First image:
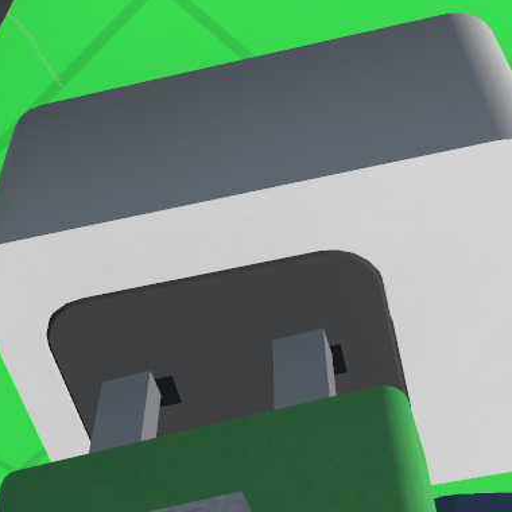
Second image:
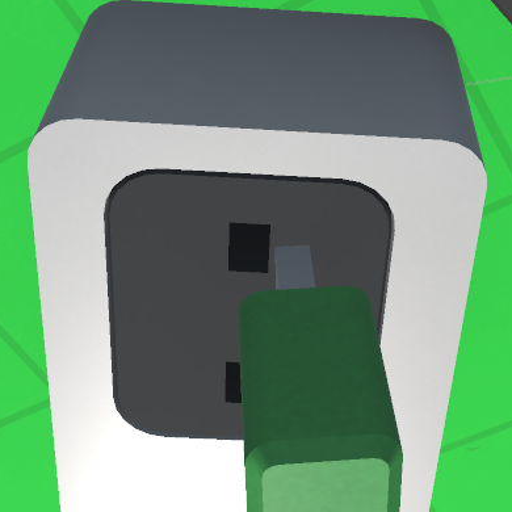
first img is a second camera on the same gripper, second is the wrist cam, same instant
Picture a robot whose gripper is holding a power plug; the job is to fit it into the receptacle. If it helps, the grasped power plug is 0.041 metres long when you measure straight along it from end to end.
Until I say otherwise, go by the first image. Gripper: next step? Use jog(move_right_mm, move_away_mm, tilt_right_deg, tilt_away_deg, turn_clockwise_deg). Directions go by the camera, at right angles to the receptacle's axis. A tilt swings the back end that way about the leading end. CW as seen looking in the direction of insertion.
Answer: jog(2.0, 5.7, 1, 5, 4)
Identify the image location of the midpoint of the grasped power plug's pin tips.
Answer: x=216, y=365
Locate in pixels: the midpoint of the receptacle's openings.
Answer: x=232, y=379
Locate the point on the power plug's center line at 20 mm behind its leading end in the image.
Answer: x=210, y=479
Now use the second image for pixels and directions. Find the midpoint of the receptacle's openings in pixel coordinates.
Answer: x=246, y=318
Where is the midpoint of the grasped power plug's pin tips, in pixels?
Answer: x=293, y=336
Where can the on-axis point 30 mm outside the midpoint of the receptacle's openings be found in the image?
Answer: x=229, y=504
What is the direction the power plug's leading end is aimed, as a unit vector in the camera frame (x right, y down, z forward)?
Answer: [-0.09, -0.54, 0.84]
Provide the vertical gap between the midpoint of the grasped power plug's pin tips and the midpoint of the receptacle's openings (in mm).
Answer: 3.8 mm
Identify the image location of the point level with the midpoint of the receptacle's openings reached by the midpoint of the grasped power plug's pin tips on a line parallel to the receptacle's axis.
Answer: x=294, y=317
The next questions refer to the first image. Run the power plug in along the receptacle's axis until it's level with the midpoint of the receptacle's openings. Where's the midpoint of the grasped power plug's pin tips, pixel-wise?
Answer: x=216, y=345
